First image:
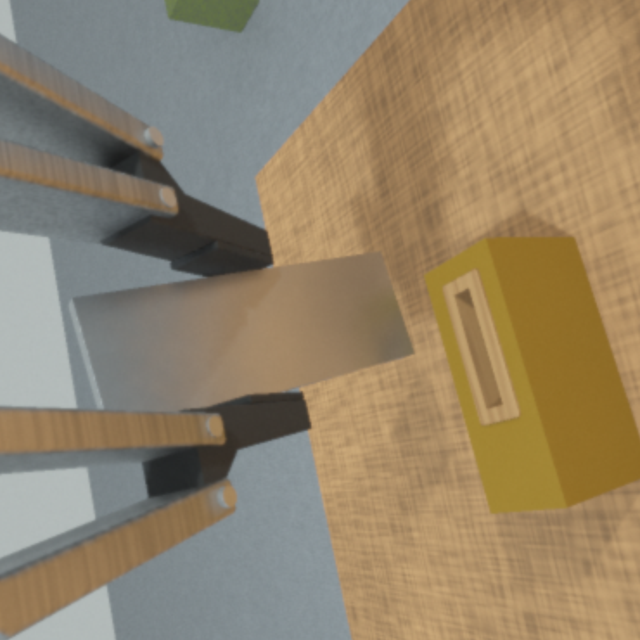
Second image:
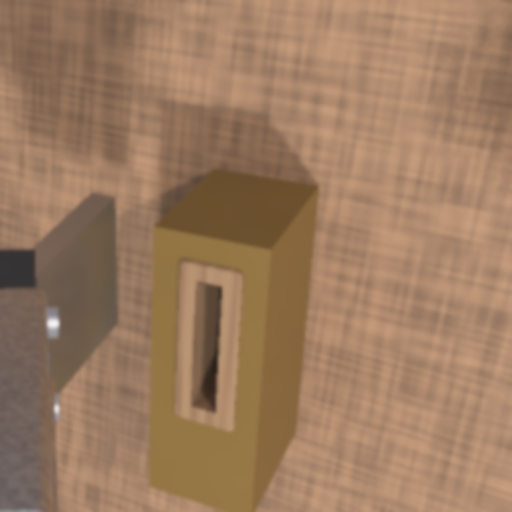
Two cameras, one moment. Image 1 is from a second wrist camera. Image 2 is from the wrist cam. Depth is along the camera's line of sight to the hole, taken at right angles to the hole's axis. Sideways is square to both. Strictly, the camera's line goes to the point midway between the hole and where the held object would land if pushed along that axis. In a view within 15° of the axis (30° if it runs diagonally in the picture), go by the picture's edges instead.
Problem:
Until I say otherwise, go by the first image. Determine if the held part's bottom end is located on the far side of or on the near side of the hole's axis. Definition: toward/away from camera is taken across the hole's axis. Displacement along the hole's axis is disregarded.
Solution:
far side
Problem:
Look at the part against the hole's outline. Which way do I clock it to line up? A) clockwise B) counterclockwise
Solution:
B
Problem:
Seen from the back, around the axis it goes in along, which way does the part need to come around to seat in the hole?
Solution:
Counterclockwise
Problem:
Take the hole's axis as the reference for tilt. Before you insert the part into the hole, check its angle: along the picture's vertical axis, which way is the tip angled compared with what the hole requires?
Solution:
Up
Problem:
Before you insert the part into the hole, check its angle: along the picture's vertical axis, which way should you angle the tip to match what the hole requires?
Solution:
Down
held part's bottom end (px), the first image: (392, 304)
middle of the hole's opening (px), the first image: (477, 348)
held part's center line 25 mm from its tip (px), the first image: (332, 317)
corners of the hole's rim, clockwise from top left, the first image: (454, 295), (468, 287), (503, 404), (486, 409)
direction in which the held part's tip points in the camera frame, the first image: [0.82, -0.22, 0.53]
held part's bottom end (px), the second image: (105, 259)
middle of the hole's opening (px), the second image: (206, 348)
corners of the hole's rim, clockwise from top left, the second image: (195, 280), (222, 286), (216, 413), (190, 406)
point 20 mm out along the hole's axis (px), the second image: (175, 390)
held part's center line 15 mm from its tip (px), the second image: (76, 290)
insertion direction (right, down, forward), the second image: [0.51, -0.36, 0.78]
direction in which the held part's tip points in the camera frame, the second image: [0.52, -0.45, 0.73]
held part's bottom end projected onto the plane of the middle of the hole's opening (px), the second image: (119, 246)
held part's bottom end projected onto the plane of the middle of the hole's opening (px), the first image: (410, 303)
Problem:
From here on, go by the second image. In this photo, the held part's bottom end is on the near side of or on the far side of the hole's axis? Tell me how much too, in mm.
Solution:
6 mm to the near side
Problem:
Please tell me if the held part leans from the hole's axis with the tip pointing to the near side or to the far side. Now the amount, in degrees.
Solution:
5 degrees to the near side
